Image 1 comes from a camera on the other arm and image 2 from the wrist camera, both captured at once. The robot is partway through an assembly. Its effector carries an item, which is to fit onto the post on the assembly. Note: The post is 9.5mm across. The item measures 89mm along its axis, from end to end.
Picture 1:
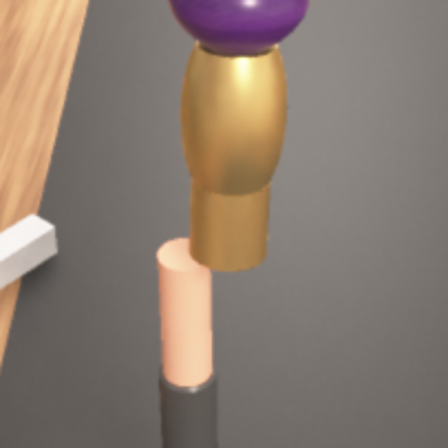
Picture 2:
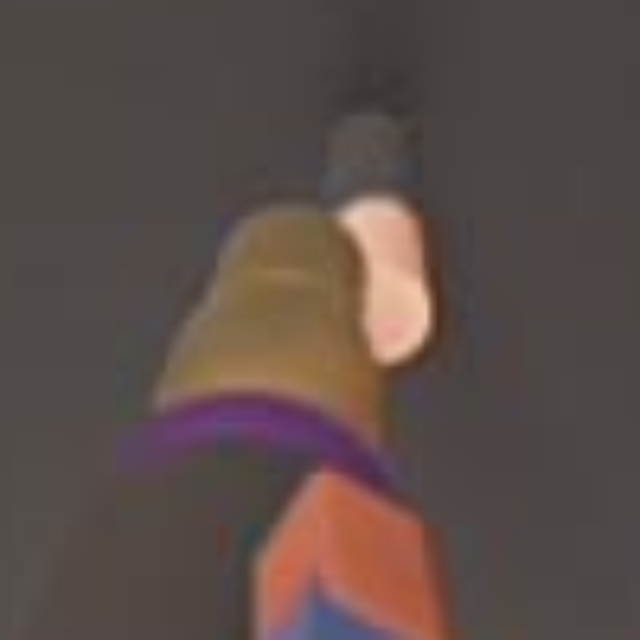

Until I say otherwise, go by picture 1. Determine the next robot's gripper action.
Swing the item's back end 3 degrees left and 9 degrees to the near side, pivoting on its leading end. Shift the item 7.9 mm left and 4.7 mm to the far side. Then guide it straight on.
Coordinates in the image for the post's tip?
[183, 254]
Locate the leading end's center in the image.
[227, 253]
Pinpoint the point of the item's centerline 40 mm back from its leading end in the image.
[236, 41]
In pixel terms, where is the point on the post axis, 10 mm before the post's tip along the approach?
[182, 210]
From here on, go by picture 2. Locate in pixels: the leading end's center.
[294, 274]
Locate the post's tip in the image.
[379, 314]
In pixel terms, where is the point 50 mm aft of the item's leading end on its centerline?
[243, 553]
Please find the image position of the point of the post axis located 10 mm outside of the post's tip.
[380, 344]
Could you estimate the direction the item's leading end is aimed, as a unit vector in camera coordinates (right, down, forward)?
[0.06, -0.52, 0.85]
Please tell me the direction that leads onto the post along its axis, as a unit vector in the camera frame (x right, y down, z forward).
[0.01, -0.38, 0.93]
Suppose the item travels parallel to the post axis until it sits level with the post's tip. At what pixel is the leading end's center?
[295, 263]
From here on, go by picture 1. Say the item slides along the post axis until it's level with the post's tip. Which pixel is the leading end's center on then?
[227, 269]
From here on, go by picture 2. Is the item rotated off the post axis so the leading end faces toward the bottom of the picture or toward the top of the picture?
Up
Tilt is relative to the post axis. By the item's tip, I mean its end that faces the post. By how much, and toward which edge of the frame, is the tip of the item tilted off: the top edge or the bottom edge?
9° toward the top edge
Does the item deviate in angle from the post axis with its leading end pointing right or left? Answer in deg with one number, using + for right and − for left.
3
